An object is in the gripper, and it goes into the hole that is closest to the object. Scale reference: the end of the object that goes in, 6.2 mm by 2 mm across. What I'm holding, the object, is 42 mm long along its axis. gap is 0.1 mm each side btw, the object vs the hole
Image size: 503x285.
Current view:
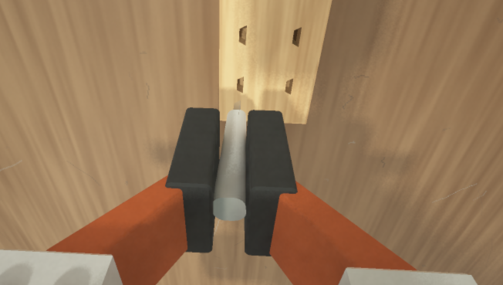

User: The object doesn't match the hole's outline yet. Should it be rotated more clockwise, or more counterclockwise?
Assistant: It should be rotated more clockwise.

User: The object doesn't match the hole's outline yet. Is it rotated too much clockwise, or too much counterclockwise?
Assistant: It's rotated too much counterclockwise.

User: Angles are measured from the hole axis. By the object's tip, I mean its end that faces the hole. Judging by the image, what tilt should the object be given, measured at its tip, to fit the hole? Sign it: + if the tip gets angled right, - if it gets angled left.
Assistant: -2°

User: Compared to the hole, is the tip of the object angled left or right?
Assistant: Right.

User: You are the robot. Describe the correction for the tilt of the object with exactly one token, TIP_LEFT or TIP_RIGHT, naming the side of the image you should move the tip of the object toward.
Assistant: TIP_LEFT

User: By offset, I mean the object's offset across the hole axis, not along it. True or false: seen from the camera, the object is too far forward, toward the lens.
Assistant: False

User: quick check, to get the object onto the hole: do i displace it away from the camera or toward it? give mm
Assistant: toward the camera, 2 mm

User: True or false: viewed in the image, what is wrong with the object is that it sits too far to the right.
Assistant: False
